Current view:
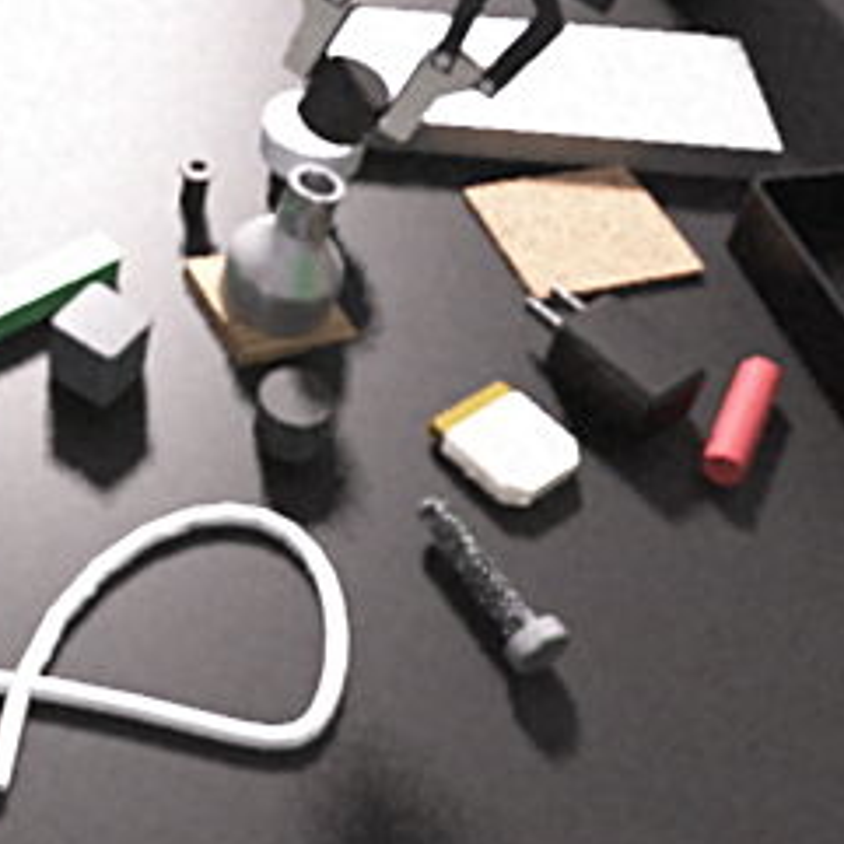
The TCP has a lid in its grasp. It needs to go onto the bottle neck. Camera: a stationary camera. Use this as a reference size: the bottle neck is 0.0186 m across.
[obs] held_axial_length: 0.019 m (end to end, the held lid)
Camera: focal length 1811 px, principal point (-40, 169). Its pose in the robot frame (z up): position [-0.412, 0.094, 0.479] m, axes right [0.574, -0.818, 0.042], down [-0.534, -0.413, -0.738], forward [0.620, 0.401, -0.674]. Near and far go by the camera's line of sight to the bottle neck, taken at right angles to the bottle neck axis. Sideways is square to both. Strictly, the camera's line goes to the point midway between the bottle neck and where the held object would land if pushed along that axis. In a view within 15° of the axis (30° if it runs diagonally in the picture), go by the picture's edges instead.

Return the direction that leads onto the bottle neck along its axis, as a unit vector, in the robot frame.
[-0.12, 0.08, -0.99]

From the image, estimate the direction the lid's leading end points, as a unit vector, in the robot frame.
[-0.14, 0.25, -0.96]

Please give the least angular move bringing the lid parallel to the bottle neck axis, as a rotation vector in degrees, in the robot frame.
[-9, -1, 1]

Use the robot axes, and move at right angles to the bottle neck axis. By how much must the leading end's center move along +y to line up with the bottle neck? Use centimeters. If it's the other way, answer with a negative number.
0.32

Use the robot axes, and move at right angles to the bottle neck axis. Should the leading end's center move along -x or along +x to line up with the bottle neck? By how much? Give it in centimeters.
2.97 cm +x

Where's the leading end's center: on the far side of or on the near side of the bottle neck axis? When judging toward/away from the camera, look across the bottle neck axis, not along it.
Near side
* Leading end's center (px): (329, 121)
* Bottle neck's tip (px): (317, 183)
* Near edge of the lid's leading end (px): (320, 142)
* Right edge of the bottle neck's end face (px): (343, 192)
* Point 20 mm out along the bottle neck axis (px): (335, 138)
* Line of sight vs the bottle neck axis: 54 degrees
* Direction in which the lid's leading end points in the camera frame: [-0.32, 0.68, 0.66]
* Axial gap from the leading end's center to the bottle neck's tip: 4.57 cm
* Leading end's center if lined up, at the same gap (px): (358, 78)
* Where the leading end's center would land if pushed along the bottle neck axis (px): (287, 227)
